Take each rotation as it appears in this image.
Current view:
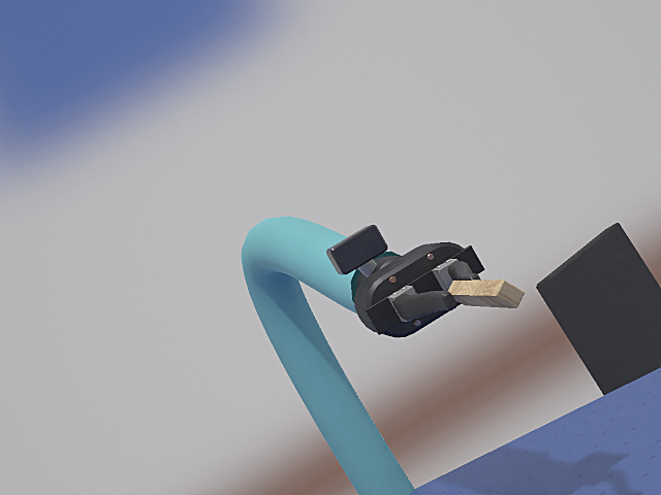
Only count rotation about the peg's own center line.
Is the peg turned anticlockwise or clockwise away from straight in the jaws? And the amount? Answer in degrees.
anticlockwise, 30°
